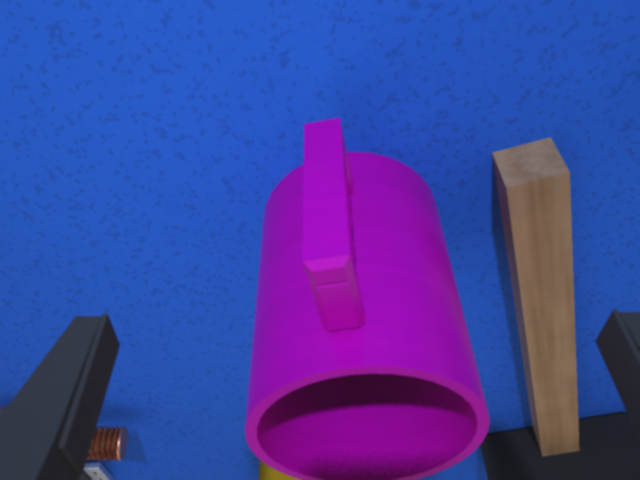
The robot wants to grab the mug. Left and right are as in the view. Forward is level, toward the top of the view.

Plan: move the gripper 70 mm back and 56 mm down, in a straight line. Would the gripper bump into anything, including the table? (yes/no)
no
